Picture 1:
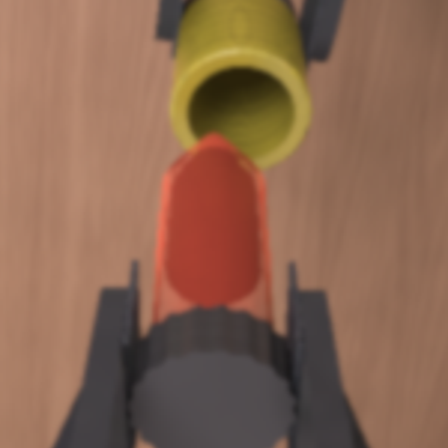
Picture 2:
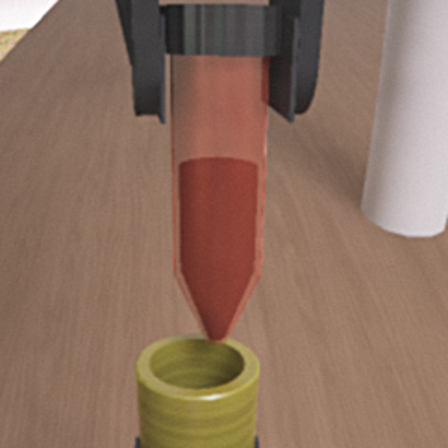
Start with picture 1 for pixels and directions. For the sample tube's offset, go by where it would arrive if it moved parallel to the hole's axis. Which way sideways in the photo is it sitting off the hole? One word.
left
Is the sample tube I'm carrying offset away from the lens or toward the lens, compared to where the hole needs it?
It's offset away from the lens.
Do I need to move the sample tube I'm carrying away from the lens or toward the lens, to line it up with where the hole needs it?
I need to move it toward the lens.
